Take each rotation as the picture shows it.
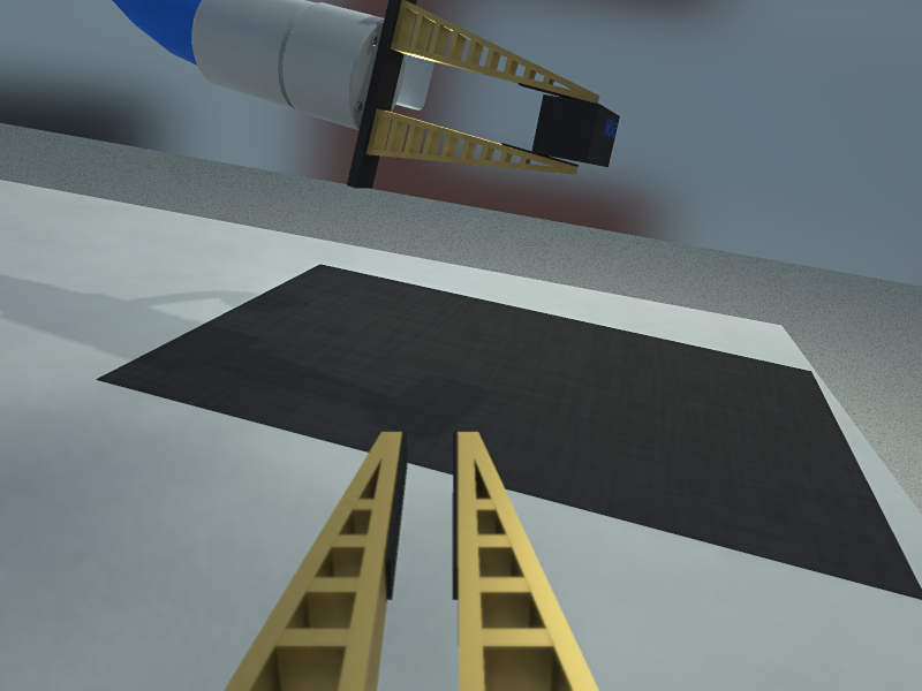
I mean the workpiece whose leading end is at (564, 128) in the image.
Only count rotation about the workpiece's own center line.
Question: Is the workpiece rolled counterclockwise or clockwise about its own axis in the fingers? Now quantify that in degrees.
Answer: counterclockwise, 5.1°
